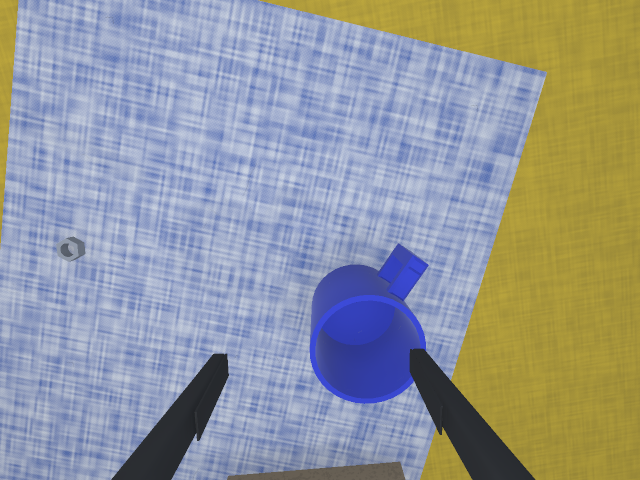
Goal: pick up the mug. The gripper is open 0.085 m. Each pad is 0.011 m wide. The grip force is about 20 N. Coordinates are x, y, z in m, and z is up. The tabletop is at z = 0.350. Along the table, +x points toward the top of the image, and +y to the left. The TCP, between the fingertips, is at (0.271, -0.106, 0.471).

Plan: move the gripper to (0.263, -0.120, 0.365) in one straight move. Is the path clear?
No.

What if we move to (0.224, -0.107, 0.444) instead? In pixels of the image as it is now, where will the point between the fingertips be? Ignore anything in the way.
(320, 414)

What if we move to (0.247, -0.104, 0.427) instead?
(315, 361)

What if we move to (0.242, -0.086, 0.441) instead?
(283, 381)

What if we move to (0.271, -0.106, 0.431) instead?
(318, 327)

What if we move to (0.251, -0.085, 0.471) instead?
(276, 401)

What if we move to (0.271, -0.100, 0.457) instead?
(307, 348)

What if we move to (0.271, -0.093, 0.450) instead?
(294, 342)

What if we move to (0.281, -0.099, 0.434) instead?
(306, 312)
